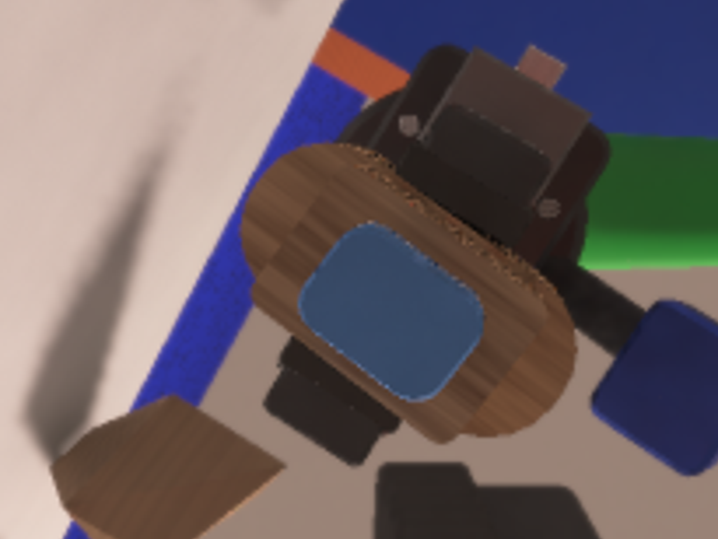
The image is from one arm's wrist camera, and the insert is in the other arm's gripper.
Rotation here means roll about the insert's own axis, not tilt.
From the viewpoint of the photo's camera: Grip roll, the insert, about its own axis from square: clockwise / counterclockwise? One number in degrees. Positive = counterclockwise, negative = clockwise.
-5
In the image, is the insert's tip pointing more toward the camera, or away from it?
toward
